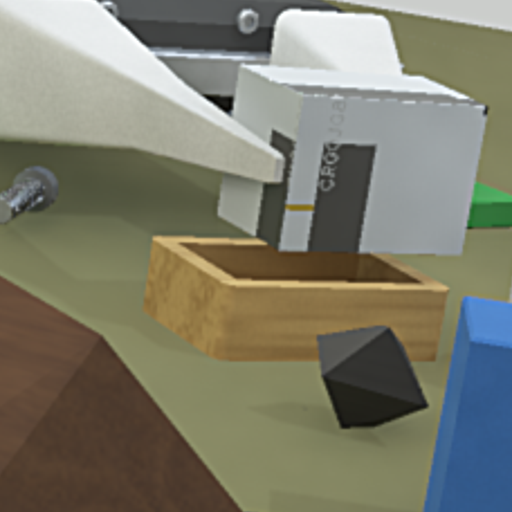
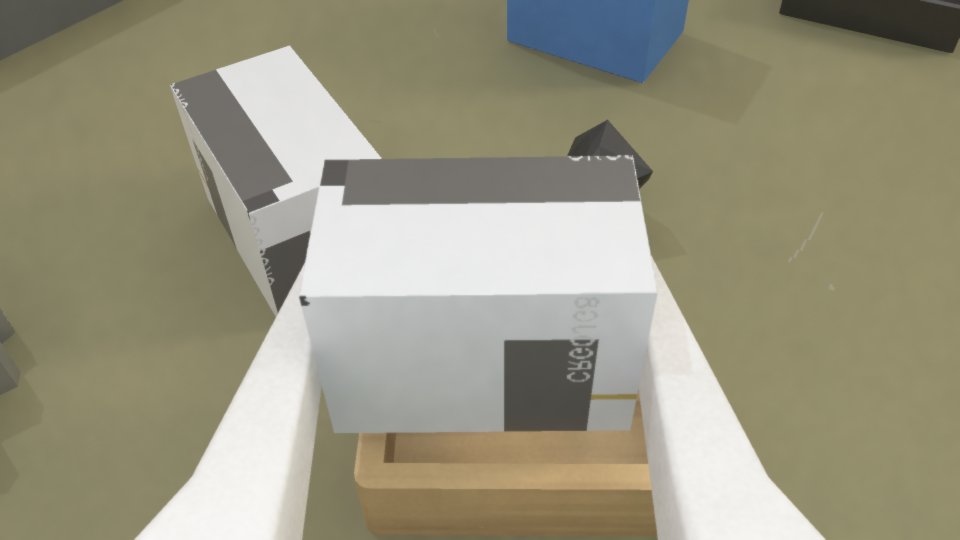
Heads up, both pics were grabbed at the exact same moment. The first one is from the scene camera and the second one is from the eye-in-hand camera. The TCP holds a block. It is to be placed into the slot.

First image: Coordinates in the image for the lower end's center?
(339, 235)
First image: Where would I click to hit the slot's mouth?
(301, 263)
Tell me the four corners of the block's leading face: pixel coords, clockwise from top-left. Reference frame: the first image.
(217, 215), (396, 221), (461, 255), (278, 250)
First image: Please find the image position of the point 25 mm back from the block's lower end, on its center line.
(360, 108)
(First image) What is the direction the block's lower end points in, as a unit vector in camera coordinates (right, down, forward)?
[-0.17, 0.92, 0.35]
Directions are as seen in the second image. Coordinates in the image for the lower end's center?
(481, 362)
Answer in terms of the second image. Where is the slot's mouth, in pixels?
(527, 391)
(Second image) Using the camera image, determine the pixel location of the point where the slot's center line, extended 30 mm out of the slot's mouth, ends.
(532, 257)
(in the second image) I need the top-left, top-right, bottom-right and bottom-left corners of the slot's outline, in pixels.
(397, 327), (655, 328), (675, 464), (383, 463)
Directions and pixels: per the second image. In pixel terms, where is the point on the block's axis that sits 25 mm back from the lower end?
(478, 245)
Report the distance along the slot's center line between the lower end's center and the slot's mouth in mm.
6.1 mm
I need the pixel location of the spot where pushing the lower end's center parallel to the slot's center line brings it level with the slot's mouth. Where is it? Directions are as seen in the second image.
(482, 385)
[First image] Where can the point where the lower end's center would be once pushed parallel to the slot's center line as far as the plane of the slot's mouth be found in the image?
(334, 265)
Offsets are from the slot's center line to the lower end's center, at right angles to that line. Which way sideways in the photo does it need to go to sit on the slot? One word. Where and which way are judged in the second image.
right
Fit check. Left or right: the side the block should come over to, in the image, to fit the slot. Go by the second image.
Right
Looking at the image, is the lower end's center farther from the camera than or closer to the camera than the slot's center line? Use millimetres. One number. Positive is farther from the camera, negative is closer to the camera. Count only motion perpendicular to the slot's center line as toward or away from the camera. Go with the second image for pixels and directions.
+1.0
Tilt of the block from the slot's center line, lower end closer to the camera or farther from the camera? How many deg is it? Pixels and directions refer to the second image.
0.0°
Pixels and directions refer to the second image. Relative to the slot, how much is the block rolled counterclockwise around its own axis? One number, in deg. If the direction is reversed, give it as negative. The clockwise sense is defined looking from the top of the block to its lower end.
+0.9
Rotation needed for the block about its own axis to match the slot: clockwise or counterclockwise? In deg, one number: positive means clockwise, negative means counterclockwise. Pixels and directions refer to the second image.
+0.9
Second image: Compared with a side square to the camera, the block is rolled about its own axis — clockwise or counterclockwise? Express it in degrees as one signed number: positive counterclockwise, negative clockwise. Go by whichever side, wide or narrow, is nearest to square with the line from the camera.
-1.2
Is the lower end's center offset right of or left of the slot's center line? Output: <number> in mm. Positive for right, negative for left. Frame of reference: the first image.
+6.5
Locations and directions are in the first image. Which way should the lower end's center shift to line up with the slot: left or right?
left
